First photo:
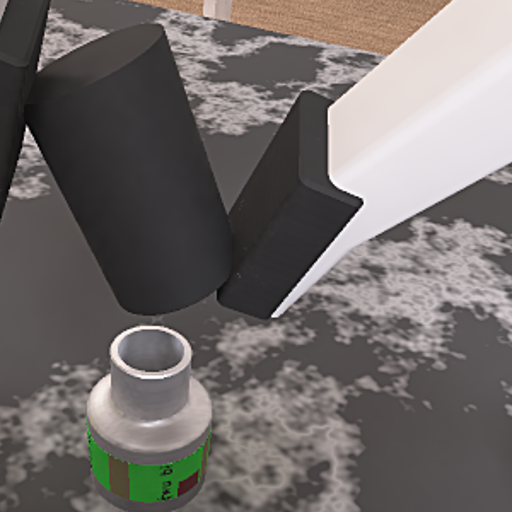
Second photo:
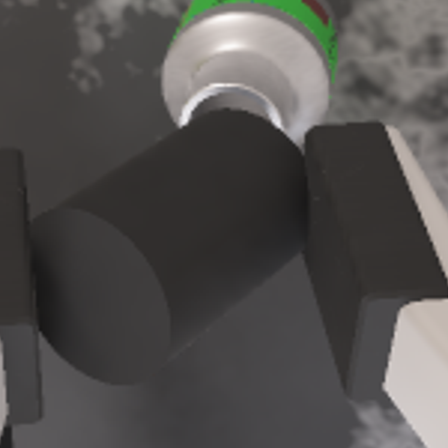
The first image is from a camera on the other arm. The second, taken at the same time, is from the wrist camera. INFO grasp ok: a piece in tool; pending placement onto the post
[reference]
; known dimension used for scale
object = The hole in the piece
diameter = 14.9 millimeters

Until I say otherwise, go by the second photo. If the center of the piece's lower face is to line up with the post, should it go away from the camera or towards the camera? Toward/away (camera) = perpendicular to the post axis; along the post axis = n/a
away

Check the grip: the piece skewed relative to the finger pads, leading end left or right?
right

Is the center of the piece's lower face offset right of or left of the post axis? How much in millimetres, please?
3.5 mm right

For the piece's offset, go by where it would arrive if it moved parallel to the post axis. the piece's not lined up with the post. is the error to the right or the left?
to the right
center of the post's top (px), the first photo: x=151, y=349
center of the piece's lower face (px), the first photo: x=177, y=275
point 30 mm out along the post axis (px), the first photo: x=154, y=171
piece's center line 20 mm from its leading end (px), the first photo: x=122, y=146
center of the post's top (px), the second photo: x=230, y=131
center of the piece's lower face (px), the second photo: x=245, y=185
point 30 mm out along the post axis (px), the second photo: x=191, y=258
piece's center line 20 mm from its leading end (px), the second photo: x=147, y=255
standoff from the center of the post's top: 14.2 mm
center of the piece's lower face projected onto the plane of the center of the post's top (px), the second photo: x=260, y=130
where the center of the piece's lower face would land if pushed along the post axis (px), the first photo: x=173, y=348
